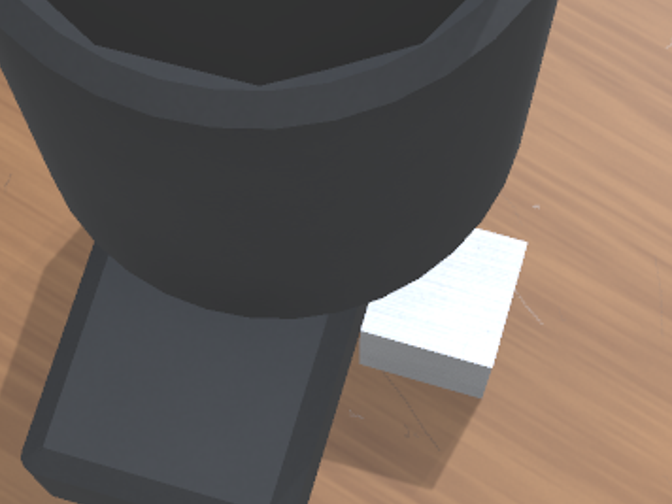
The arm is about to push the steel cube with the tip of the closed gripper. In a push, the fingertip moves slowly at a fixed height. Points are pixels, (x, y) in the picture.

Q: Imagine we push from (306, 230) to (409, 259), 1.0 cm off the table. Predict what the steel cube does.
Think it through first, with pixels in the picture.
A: In the picture, it goes mostly right.
The center of mass is at (441, 305). Projected to the push's height, it's at (440, 309).
The push's line passes above the center of mass.
Pushing right, above the center of mass, turns it clockwise.
Answer: It slides, and turns clockwise by about 10° (seen from above).
